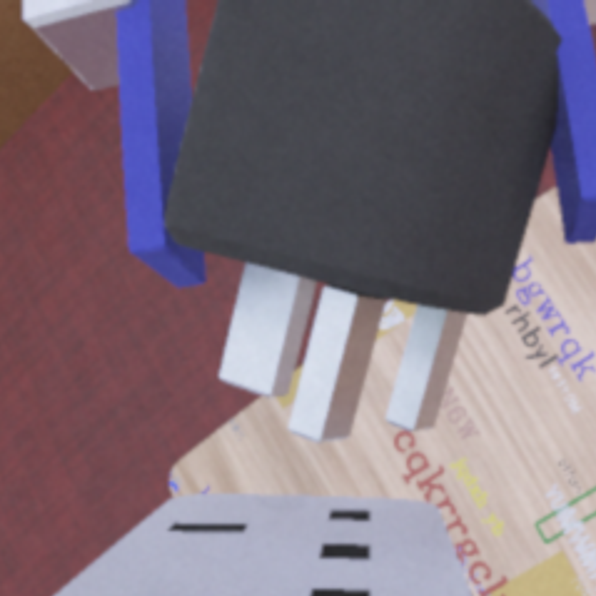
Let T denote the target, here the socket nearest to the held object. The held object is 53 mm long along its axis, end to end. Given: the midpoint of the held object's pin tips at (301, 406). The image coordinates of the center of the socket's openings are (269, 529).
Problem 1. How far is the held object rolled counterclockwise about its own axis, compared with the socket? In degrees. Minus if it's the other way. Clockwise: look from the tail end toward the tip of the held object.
-28

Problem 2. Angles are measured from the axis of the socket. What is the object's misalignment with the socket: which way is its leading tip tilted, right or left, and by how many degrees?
Left, 12 degrees

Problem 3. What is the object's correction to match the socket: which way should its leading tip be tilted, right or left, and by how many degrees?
Right, 12 degrees

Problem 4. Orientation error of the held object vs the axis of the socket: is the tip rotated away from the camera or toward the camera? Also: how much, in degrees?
away, 7°

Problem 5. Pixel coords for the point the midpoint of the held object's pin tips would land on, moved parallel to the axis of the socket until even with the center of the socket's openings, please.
(299, 524)

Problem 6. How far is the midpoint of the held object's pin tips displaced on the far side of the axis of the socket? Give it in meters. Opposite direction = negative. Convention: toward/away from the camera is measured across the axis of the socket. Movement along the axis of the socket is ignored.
0.003

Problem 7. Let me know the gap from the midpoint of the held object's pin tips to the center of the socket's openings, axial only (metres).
0.015 m
